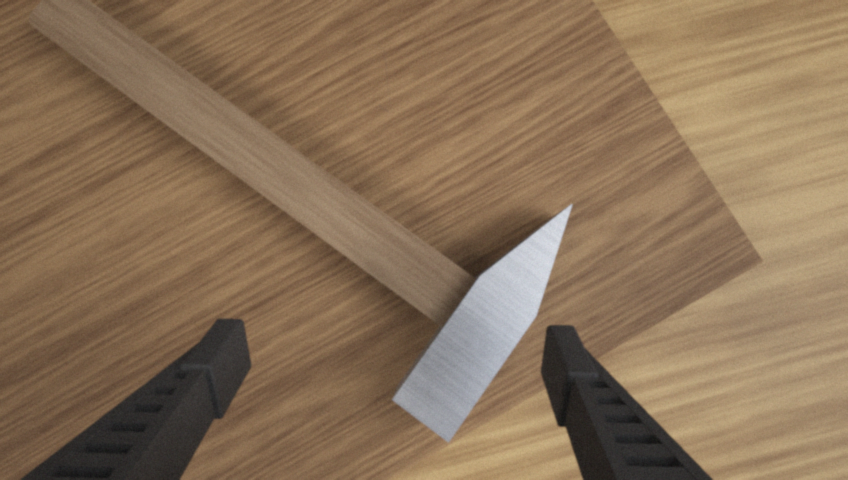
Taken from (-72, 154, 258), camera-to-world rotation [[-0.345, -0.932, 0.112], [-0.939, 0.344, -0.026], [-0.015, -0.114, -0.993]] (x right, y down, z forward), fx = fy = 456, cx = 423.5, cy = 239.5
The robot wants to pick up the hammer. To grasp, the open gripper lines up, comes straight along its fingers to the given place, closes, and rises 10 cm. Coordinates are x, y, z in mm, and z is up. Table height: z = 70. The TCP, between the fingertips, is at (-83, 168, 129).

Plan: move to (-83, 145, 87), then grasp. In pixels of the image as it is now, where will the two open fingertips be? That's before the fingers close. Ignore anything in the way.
(352, 308) and (574, 313)

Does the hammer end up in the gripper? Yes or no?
No

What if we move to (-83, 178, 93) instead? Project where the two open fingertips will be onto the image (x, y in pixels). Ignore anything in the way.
(263, 341) and (493, 346)

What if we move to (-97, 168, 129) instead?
(264, 394) and (563, 401)
